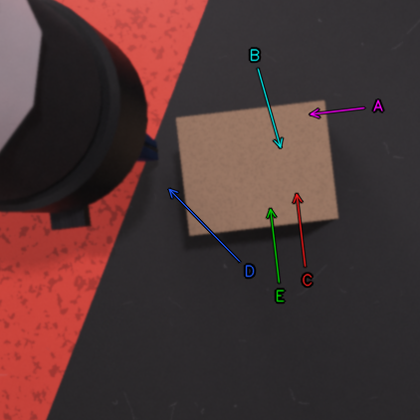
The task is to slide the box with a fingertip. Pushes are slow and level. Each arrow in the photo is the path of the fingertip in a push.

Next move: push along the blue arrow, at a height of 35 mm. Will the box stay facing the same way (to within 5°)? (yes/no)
no
